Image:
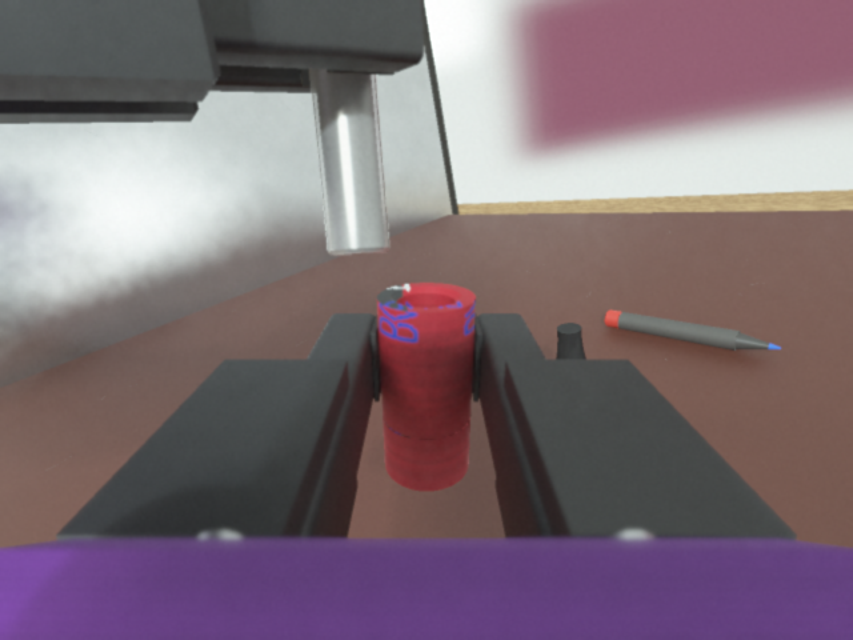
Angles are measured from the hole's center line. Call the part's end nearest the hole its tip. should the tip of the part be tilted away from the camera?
yes

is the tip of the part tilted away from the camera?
no

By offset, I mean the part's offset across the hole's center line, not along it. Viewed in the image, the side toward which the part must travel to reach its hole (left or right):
Right

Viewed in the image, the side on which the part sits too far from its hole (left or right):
Left

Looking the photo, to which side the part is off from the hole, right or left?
Left

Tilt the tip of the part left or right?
Left

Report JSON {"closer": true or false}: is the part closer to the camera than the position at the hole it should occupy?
{"closer": true}

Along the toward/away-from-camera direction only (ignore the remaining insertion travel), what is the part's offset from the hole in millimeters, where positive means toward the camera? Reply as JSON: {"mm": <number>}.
{"mm": 6}

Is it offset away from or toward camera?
Toward
